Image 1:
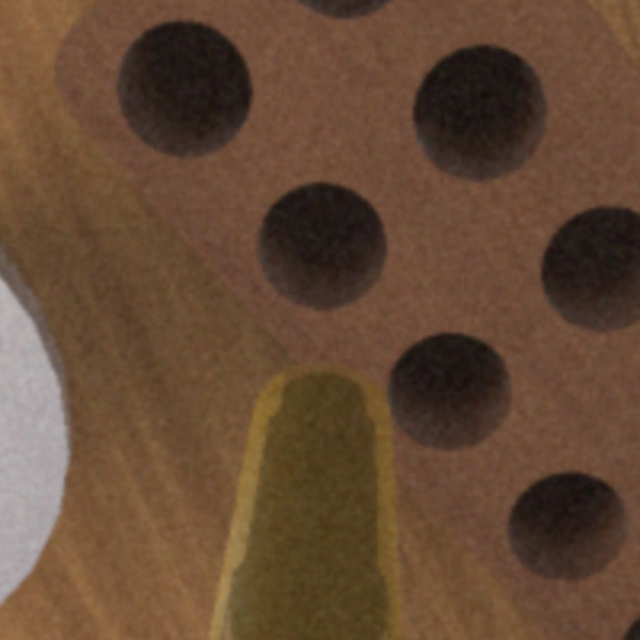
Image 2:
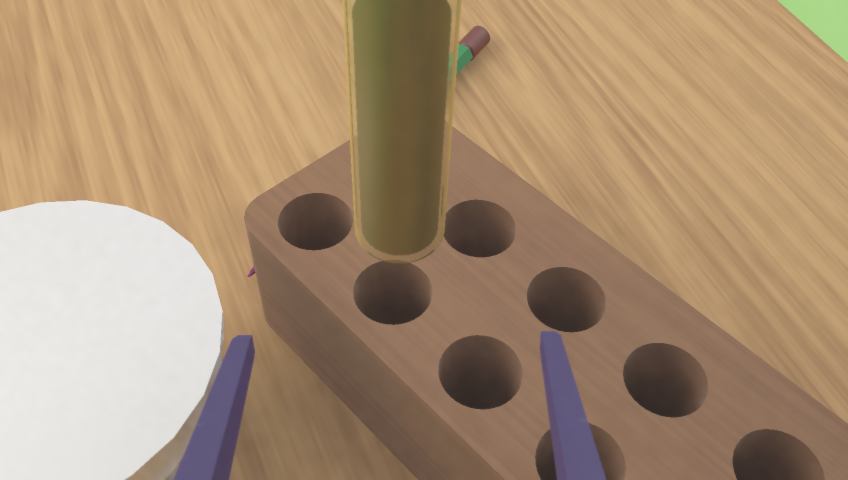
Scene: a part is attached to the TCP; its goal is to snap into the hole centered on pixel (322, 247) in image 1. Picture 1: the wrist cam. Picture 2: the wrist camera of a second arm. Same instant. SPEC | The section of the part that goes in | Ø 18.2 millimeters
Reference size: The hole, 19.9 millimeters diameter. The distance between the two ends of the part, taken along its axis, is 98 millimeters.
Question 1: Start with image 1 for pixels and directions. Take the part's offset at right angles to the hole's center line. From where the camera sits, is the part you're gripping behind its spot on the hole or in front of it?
Behind

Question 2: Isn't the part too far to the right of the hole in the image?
Yes
